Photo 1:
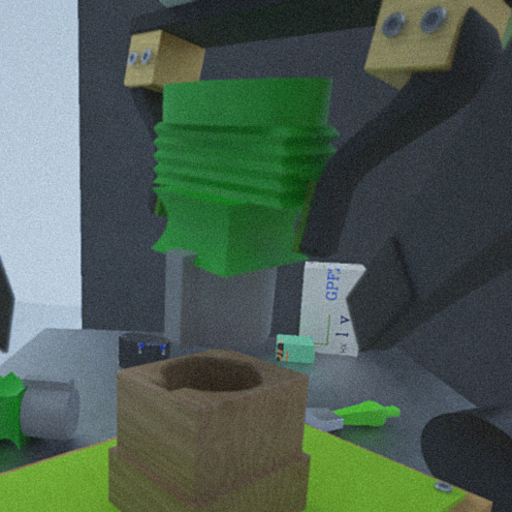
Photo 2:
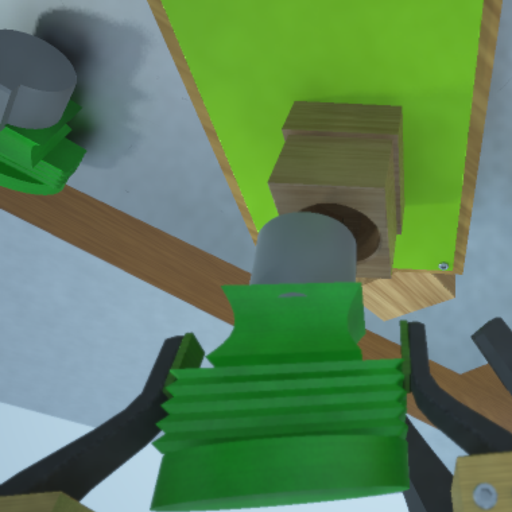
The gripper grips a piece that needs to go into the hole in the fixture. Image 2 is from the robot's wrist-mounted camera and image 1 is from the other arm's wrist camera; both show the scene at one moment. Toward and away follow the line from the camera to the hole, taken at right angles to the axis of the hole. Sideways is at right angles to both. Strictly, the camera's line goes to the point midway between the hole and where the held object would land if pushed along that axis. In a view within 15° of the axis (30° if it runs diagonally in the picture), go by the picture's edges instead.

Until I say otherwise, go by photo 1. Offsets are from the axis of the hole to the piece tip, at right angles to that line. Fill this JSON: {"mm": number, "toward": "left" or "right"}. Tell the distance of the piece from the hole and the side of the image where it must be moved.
{"mm": 2, "toward": "left"}
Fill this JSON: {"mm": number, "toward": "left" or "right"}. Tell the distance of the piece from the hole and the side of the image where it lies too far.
{"mm": 2, "toward": "right"}
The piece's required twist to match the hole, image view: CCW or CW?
CCW
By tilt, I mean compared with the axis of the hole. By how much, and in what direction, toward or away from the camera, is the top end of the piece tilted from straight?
9° toward the camera
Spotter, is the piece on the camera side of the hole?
No
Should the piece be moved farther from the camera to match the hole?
No
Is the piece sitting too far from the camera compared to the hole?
Yes
